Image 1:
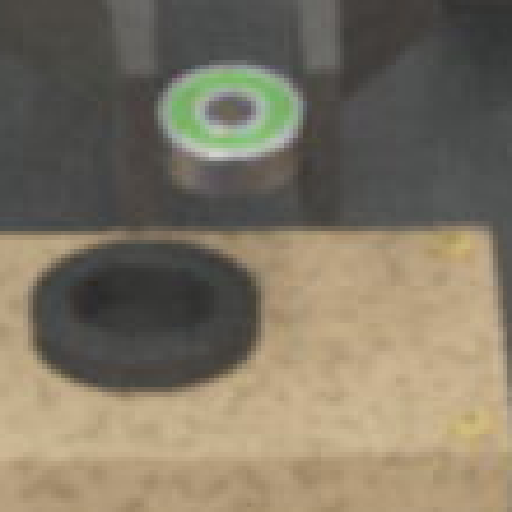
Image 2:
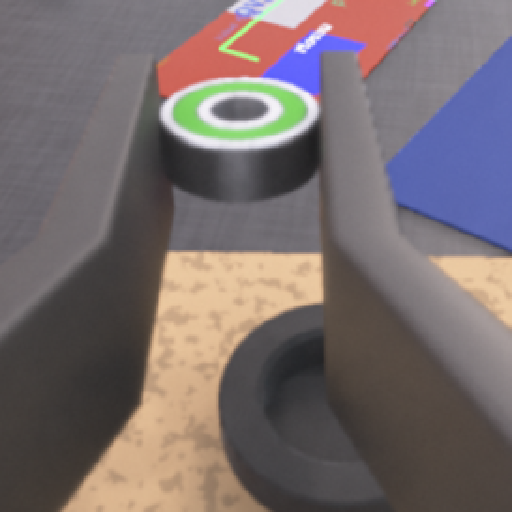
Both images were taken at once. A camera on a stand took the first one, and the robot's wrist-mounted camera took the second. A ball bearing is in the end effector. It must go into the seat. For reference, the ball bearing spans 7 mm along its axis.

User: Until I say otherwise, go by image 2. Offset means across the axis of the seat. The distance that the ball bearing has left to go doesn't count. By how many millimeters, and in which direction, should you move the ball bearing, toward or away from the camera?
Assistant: 11 mm toward the camera

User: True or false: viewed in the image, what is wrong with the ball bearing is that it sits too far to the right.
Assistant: False

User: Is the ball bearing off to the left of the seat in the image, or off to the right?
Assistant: It's off to the left.

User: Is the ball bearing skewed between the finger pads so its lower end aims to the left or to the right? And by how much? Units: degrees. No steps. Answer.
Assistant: 1° left

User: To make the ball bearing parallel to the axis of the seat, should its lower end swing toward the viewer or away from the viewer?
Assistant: Away

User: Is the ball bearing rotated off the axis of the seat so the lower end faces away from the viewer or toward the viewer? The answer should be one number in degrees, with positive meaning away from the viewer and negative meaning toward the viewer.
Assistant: -9
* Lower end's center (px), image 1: (232, 151)
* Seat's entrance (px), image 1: (144, 294)
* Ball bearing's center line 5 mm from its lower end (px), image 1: (231, 120)
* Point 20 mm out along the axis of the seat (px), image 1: (140, 164)
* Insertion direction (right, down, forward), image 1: [-0.03, 0.83, 0.56]
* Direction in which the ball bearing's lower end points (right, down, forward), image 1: [-0.03, 0.73, 0.68]
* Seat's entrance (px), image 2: (338, 390)
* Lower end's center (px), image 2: (241, 161)
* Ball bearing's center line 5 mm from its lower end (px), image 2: (240, 122)
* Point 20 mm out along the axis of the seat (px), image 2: (341, 277)
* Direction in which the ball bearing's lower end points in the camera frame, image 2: [0.01, 0.89, 0.45]
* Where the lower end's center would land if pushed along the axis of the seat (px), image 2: (252, 322)
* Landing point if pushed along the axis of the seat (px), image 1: (234, 336)

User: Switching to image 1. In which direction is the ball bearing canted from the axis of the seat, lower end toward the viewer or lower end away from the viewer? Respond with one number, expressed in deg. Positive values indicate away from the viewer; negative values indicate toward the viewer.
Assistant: +9
